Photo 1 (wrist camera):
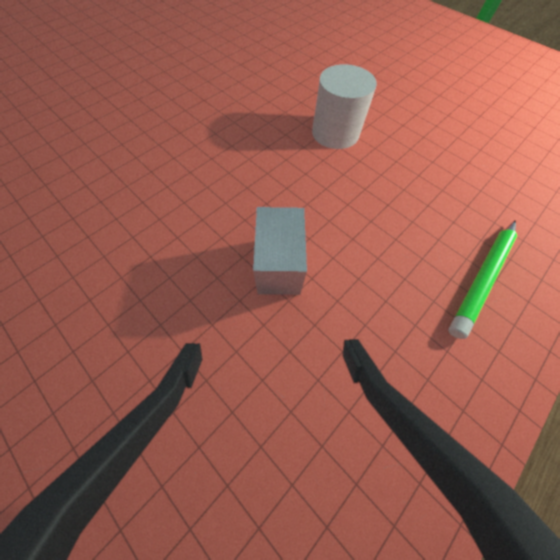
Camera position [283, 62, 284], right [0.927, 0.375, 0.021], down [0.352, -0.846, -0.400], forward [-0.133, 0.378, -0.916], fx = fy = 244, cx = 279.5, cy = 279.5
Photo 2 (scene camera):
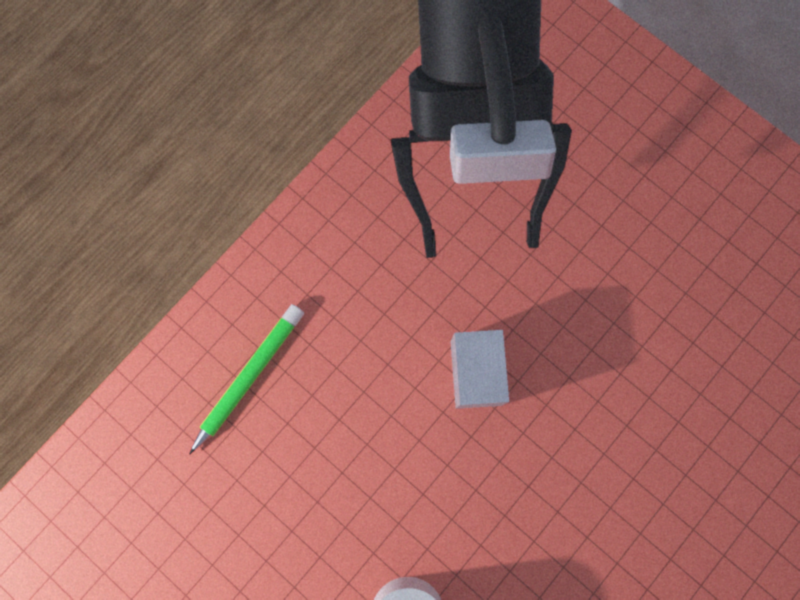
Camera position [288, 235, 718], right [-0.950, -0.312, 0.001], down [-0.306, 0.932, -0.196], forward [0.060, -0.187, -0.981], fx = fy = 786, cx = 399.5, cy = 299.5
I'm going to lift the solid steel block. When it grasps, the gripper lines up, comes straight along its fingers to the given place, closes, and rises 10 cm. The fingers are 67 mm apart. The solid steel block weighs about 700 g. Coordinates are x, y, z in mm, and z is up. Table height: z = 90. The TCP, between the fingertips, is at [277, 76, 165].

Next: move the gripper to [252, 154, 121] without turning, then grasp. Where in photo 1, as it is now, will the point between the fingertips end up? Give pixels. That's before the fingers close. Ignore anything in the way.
[282, 249]

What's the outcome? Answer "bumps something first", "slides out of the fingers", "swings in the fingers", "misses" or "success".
success

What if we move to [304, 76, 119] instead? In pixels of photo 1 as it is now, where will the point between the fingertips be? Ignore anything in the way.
[313, 375]

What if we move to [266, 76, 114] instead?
[258, 353]

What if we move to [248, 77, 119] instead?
[233, 340]

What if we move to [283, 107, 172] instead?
[308, 292]
